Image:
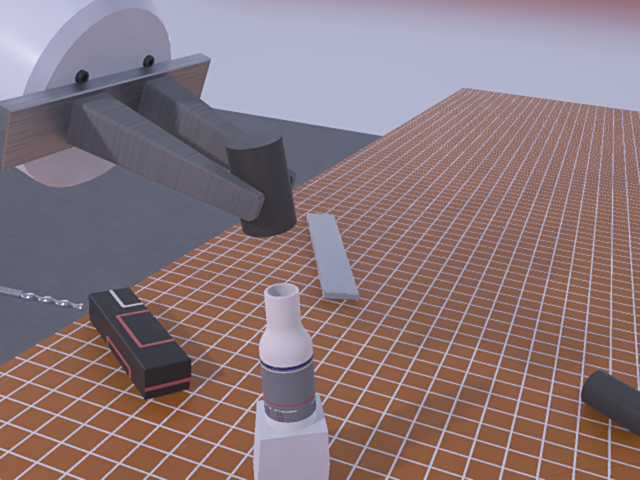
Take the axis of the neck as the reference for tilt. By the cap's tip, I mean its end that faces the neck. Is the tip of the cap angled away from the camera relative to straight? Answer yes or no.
yes
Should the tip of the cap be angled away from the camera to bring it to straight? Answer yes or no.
no
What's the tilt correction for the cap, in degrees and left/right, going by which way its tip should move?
6° left
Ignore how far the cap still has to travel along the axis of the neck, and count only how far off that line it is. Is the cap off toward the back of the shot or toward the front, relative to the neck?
Toward the front
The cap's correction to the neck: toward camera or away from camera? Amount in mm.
Away from camera, 2.1 mm.
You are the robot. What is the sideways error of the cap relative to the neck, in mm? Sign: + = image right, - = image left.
-2.2 mm
